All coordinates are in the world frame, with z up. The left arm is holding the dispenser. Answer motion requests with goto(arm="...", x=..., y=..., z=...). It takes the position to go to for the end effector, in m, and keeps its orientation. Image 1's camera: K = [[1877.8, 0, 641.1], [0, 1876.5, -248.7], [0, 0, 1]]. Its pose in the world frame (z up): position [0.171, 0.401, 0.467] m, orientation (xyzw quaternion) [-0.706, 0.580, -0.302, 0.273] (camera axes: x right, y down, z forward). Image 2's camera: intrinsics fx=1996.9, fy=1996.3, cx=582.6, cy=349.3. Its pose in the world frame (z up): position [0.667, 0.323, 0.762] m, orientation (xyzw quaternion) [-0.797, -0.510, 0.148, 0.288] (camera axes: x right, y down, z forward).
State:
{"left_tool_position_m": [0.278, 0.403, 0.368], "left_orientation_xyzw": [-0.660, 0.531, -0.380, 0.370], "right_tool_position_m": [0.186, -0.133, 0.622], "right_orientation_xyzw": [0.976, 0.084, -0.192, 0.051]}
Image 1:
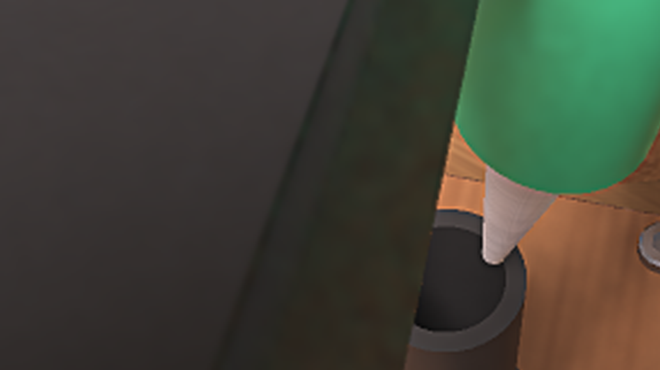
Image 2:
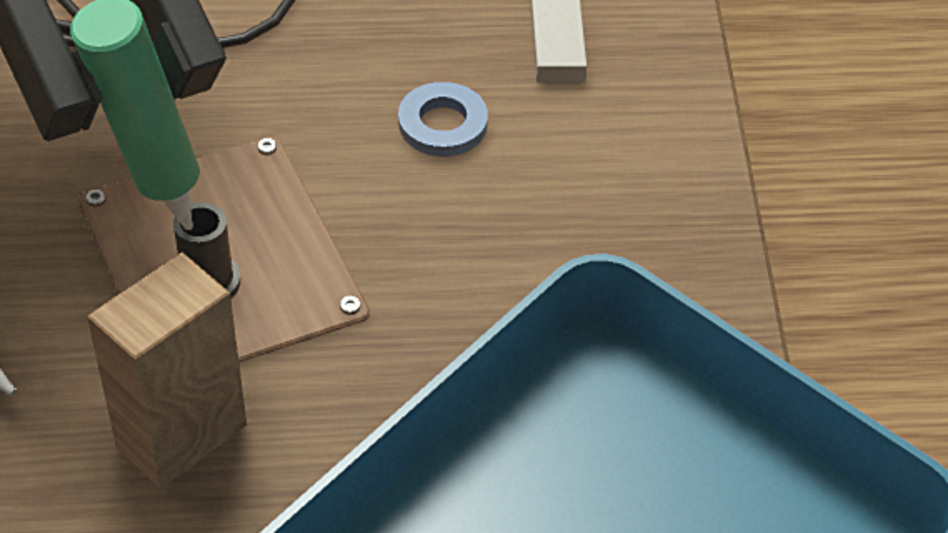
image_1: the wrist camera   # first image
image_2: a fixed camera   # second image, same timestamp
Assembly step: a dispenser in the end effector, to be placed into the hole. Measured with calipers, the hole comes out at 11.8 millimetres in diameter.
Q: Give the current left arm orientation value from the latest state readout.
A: [-0.660, 0.531, -0.380, 0.370]
